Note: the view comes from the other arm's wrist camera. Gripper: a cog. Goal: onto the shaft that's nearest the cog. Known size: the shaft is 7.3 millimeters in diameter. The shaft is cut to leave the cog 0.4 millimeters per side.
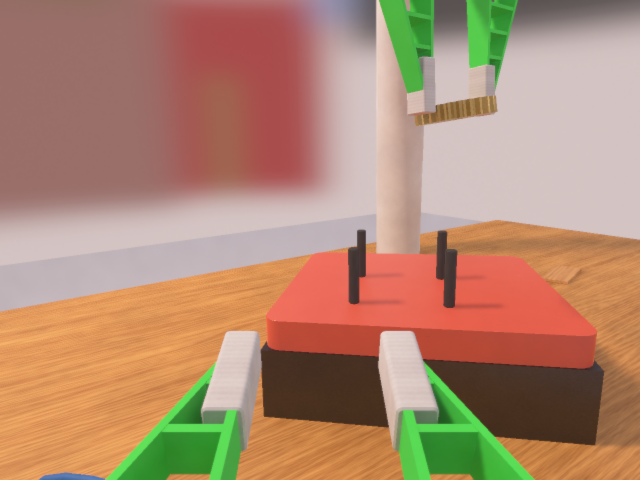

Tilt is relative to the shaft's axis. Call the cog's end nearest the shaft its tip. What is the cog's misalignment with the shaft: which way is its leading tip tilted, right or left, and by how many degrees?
Right, 8 degrees
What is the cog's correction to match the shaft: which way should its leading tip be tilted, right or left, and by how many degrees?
Left, 8 degrees
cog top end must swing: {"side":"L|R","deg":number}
{"side":"R","deg":8}
